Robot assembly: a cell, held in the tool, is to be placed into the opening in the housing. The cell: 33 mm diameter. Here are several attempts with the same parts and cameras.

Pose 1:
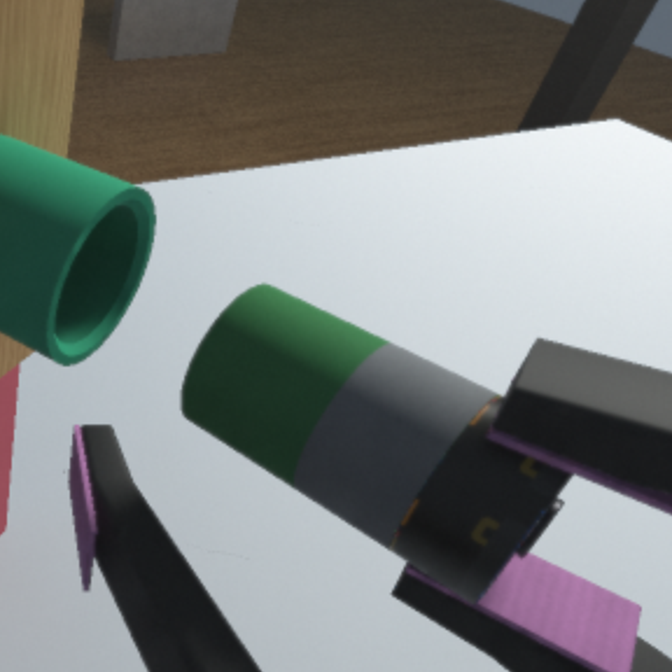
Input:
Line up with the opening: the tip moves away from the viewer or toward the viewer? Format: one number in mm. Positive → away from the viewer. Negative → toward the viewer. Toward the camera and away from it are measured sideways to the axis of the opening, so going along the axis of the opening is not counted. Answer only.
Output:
-2.1

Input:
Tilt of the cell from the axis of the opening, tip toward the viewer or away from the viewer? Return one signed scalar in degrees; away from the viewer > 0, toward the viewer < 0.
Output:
9

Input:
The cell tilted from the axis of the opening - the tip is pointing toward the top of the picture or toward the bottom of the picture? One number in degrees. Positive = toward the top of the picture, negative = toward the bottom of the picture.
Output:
4

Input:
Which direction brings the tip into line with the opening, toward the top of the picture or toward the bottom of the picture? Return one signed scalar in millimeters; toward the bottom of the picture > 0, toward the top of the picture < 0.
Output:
-3.0

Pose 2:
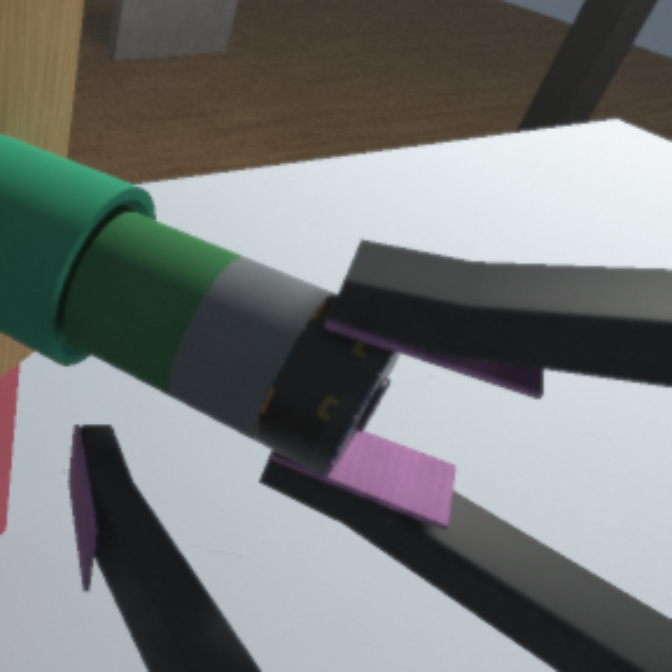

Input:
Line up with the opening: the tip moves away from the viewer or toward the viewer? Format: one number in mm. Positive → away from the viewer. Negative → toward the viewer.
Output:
0.0

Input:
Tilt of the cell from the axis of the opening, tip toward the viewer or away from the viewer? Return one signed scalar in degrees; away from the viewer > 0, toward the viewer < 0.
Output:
0

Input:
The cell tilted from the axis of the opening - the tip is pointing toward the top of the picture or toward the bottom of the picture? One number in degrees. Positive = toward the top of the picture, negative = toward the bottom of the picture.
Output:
0

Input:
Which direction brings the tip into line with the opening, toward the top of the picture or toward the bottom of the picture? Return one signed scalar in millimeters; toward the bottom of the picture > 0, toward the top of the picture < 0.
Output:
0.0

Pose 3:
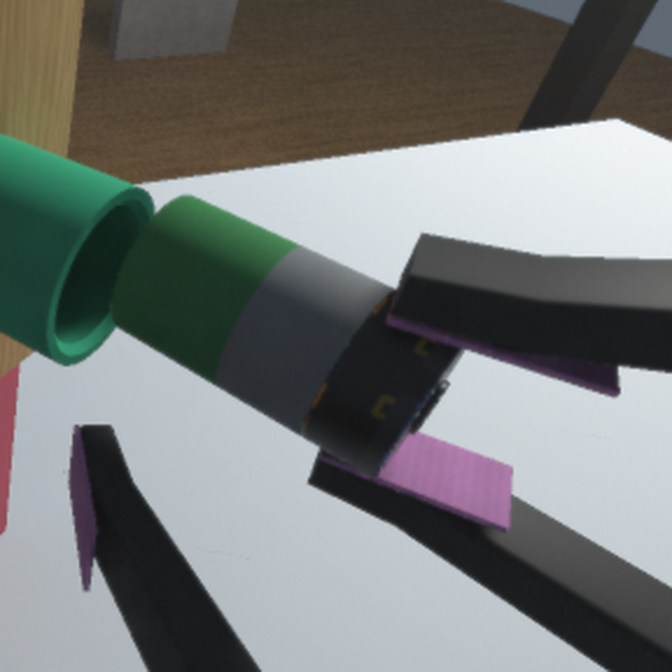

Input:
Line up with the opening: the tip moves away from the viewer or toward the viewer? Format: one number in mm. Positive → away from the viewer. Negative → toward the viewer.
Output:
-2.0

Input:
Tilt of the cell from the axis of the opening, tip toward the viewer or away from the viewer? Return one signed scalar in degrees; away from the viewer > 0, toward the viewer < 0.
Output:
2

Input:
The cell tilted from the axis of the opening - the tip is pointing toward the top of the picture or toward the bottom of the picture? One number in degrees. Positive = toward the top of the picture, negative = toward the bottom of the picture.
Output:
4

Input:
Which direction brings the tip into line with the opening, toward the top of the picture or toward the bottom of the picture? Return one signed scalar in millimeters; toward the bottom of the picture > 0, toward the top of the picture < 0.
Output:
8.0
